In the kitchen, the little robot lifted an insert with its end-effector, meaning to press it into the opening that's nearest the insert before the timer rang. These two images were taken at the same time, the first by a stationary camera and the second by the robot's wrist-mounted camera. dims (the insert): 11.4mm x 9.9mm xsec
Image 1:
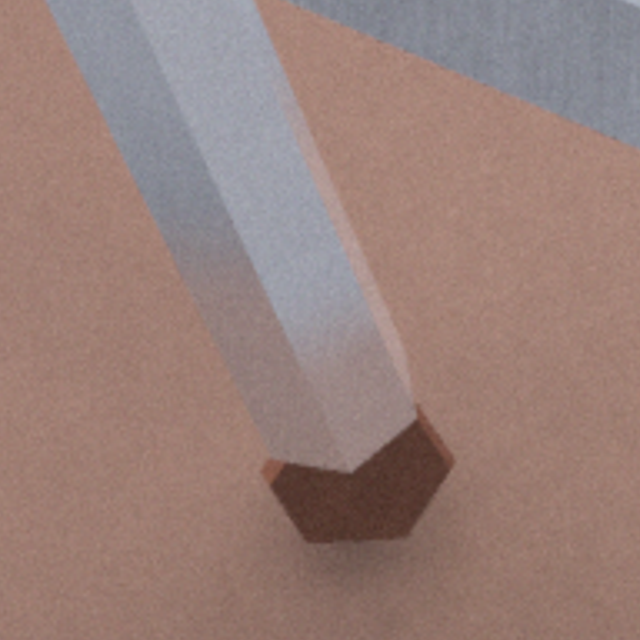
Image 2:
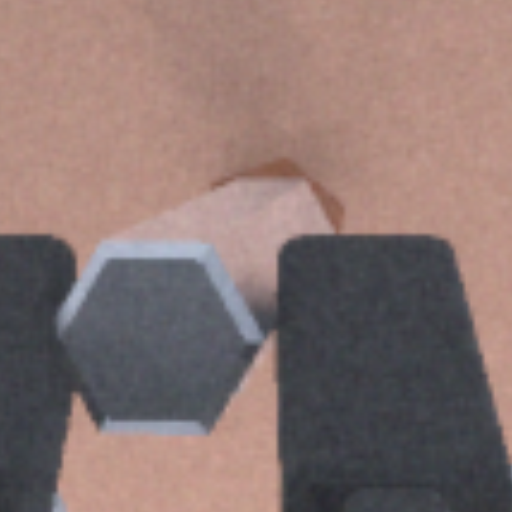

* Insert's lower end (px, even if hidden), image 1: [342, 412]
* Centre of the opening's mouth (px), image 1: [358, 466]
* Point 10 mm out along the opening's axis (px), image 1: [341, 390]
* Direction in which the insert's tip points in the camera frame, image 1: [0.14, 0.65, 0.75]
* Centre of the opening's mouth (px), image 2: [271, 231]
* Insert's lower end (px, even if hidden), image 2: [271, 239]
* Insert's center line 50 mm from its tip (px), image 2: [200, 300]
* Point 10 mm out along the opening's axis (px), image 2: [268, 261]
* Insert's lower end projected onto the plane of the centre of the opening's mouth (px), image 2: [273, 222]
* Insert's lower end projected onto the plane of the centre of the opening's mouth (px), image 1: [352, 457]

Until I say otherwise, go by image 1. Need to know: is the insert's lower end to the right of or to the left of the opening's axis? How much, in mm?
Left, 0.3 mm

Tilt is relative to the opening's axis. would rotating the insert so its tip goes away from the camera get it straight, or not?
yes

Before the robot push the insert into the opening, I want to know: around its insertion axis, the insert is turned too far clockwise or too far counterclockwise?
Too far clockwise

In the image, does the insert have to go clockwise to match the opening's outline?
No.

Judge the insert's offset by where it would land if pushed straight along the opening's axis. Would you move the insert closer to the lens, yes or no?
Yes

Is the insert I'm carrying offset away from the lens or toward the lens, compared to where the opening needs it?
It's offset away from the lens.

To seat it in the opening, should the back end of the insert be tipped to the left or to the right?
right

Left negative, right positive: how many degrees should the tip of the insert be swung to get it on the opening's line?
-8°
